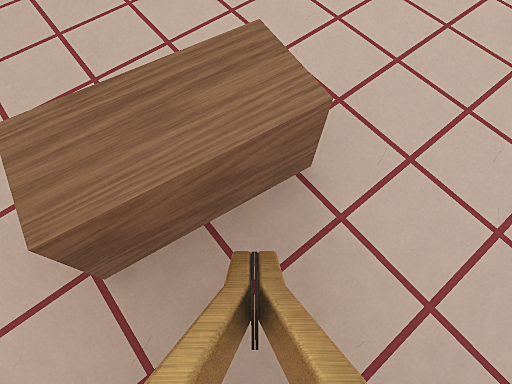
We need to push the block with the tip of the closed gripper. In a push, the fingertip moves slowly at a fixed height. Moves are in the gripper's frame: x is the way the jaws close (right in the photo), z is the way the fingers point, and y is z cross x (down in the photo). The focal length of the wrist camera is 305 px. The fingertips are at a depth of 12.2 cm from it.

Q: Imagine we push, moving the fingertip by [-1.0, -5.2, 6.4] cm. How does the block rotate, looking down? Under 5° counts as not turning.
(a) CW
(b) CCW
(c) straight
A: b

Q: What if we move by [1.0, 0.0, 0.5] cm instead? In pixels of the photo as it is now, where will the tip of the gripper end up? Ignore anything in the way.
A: [278, 261]

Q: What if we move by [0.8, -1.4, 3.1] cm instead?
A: [271, 203]

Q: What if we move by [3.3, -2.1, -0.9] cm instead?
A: [350, 238]

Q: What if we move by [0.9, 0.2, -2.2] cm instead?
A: [282, 317]
